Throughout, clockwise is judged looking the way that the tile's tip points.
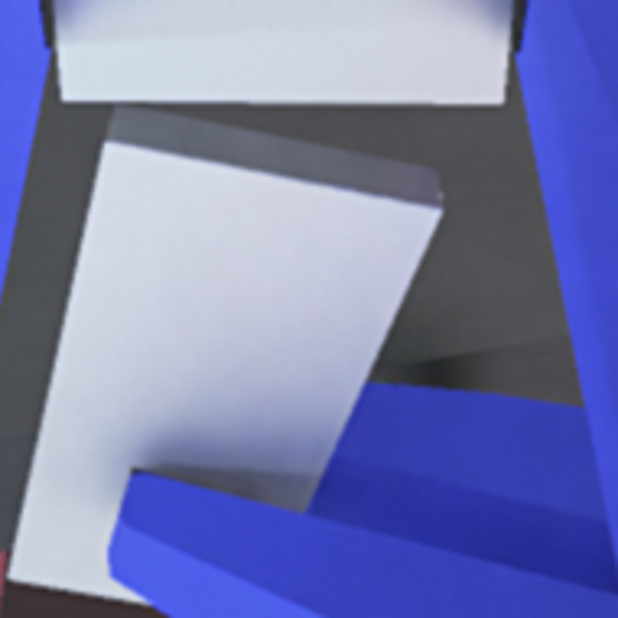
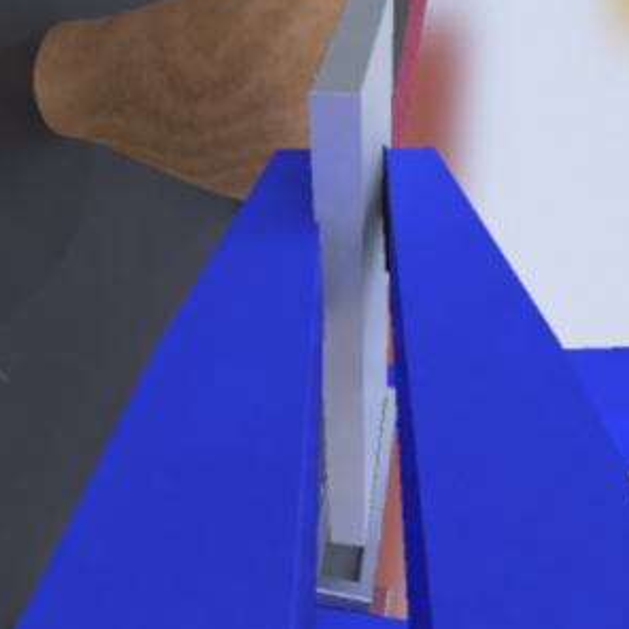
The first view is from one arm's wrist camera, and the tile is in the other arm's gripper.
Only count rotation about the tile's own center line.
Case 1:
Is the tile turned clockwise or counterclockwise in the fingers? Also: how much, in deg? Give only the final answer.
8.4 degrees clockwise
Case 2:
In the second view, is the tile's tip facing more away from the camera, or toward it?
Away
